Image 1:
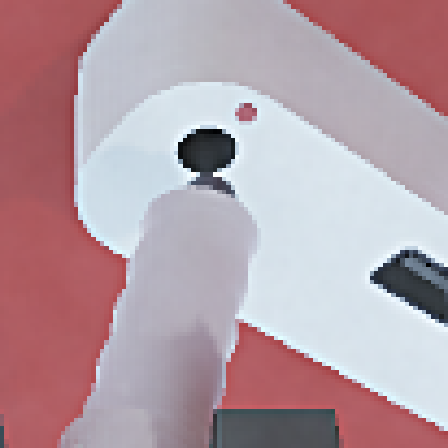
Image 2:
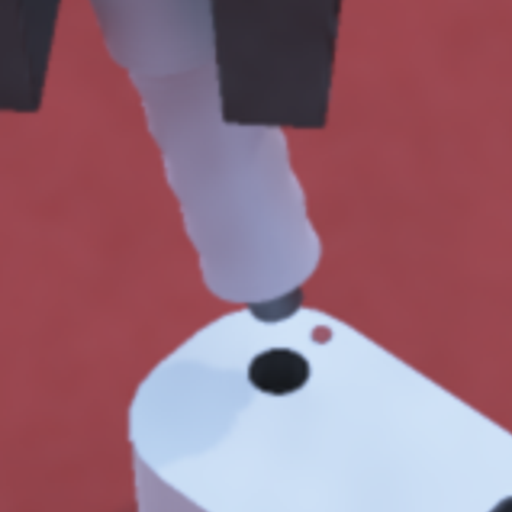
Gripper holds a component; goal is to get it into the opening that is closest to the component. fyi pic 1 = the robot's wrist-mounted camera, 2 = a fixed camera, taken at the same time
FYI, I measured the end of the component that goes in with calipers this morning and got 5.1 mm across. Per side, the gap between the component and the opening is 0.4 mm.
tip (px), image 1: [210, 196]
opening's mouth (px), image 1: [206, 151]
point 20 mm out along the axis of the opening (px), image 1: [216, 304]
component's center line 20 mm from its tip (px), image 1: [168, 348]
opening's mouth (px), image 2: [279, 371]
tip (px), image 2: [276, 304]
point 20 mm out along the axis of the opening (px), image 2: [270, 219]
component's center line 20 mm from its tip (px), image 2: [218, 138]
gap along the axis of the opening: 7.7 mm
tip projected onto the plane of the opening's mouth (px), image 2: [279, 360]
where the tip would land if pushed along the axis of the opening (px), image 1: [206, 140]
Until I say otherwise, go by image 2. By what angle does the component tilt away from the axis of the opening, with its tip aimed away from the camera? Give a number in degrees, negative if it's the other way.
-5
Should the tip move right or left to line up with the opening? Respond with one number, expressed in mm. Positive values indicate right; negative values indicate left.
-0.1
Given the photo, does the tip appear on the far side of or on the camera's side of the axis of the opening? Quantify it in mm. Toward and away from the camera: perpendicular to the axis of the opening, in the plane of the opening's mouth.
1.3 mm to the far side
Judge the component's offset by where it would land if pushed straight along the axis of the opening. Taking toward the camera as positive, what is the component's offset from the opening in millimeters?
-1.3 mm
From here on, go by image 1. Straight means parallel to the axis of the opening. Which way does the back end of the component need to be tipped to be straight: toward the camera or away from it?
The back end needs to be tipped away from the camera.
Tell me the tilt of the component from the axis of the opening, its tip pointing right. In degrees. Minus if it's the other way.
12
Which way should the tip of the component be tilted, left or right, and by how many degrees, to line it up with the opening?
Left, 12 degrees
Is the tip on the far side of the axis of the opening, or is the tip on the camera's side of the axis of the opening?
camera's side
